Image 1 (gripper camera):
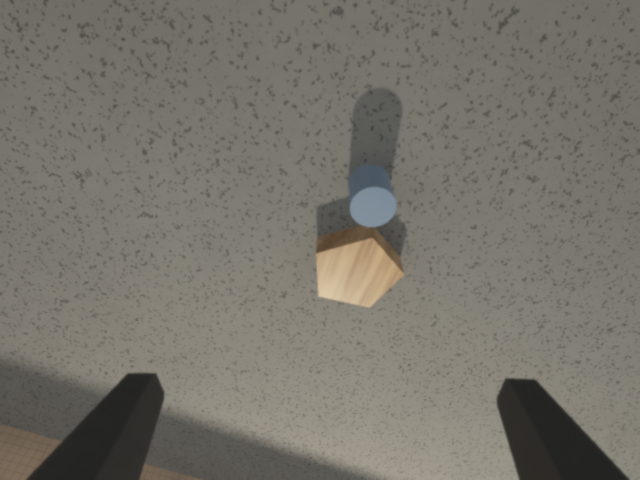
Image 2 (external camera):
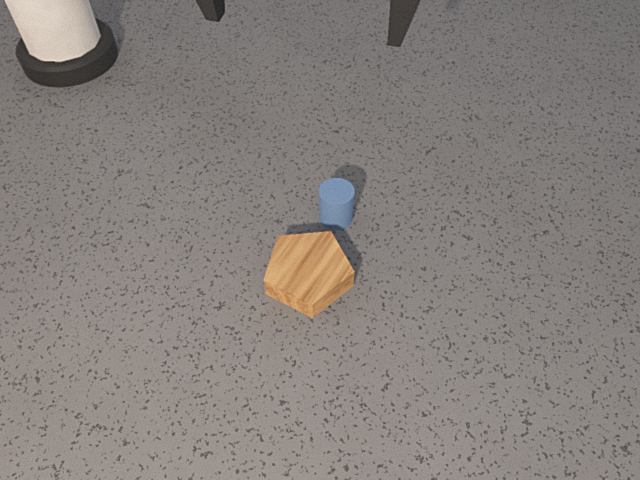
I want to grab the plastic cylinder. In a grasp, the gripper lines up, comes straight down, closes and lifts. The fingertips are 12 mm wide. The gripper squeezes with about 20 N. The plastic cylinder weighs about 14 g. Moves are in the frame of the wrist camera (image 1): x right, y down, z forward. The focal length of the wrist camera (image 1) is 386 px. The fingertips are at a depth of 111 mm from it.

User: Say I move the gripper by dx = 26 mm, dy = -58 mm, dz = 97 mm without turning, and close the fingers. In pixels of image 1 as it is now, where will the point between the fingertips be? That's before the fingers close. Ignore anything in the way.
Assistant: (372, 211)

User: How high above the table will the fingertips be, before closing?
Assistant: 35 mm

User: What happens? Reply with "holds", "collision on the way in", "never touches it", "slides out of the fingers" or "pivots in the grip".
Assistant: never touches it

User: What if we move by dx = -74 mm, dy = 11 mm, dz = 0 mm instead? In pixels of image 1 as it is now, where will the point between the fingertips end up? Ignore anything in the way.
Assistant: (71, 422)

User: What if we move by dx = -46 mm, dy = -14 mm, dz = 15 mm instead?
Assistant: (186, 324)

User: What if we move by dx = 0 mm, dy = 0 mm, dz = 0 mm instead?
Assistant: (328, 385)

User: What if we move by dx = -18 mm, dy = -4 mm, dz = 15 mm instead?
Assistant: (272, 356)

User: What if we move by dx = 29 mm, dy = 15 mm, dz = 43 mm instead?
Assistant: (398, 382)

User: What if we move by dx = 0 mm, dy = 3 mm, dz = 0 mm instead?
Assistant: (328, 397)

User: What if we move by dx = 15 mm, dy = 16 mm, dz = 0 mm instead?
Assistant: (380, 442)

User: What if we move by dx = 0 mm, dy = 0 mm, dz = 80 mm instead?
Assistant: (325, 324)
